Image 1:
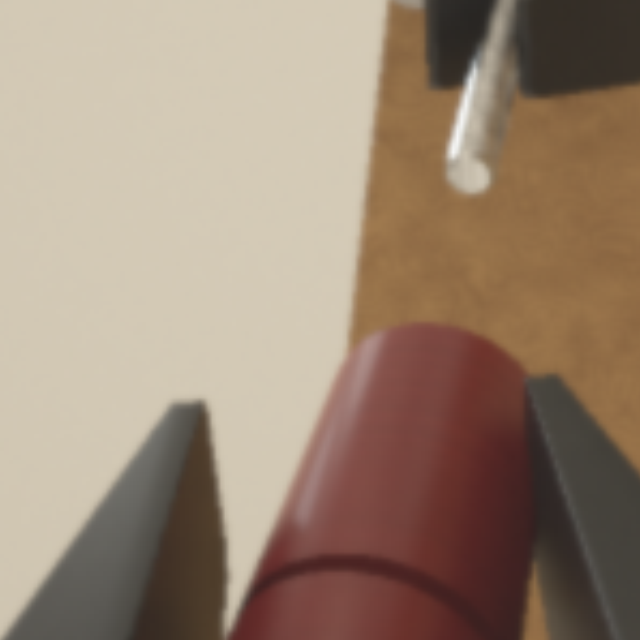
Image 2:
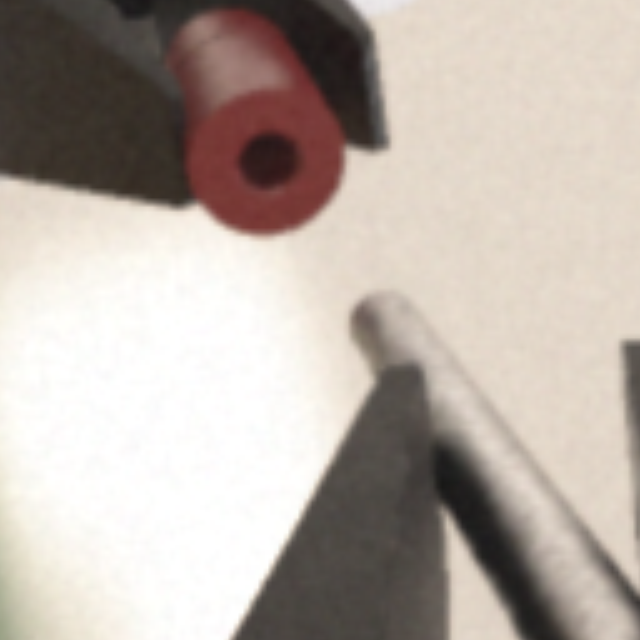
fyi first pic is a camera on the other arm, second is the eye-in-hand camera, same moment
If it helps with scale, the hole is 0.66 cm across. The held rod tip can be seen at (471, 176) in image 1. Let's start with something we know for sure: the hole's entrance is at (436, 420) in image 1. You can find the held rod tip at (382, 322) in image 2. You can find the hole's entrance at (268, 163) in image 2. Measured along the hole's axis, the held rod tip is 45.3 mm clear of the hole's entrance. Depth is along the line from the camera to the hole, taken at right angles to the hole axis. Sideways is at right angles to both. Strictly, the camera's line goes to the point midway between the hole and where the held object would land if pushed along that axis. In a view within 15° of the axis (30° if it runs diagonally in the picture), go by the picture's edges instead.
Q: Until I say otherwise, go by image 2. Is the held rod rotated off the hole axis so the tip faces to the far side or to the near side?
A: Far side
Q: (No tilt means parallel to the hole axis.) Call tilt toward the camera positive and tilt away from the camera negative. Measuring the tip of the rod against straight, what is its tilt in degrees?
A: -9°
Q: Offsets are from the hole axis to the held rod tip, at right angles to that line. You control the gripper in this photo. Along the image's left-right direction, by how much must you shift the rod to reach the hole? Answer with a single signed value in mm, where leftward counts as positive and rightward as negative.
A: +3.1 mm
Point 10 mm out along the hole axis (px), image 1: (454, 351)
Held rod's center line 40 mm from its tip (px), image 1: (508, 18)
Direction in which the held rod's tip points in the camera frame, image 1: [-0.22, 0.48, -0.85]
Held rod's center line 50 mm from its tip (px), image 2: (562, 593)
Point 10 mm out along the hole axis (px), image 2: (282, 193)
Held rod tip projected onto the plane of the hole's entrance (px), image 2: (296, 151)
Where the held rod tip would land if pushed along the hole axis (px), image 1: (396, 411)
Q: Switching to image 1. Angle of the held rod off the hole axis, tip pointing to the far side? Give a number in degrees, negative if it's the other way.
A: 9
